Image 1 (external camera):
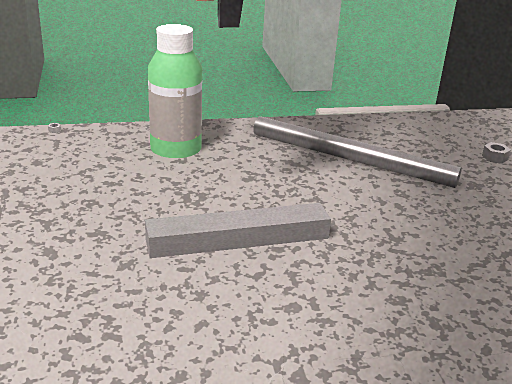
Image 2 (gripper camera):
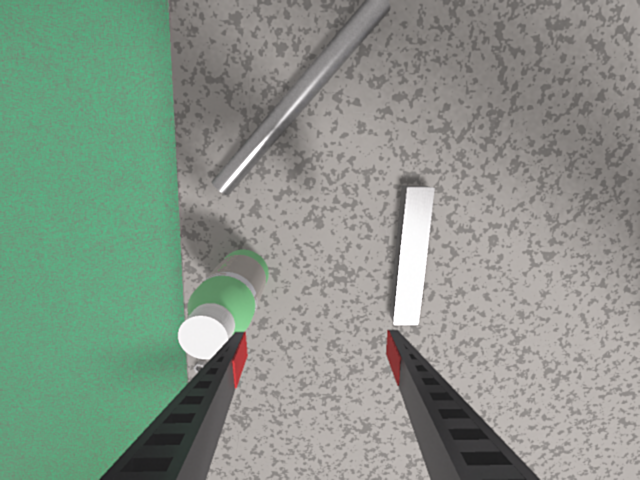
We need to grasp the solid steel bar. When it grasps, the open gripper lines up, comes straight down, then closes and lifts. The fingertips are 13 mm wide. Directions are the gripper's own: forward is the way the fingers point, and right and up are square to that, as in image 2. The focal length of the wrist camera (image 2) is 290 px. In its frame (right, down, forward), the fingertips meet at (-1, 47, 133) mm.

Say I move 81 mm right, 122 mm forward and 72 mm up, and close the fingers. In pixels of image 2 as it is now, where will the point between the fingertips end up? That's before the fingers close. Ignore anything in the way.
(416, 171)

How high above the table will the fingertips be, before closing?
9 mm

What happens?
The fingers miss it, and close on air.

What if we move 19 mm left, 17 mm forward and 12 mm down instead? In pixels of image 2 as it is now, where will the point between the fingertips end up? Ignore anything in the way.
(281, 342)

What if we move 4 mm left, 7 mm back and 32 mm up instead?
(306, 284)

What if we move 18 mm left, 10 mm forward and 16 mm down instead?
(281, 359)

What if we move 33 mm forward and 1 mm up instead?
(316, 306)

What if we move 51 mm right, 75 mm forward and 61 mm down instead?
(384, 351)

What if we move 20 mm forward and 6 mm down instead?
(316, 330)

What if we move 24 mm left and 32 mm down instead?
(268, 399)

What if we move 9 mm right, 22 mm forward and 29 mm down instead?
(332, 363)
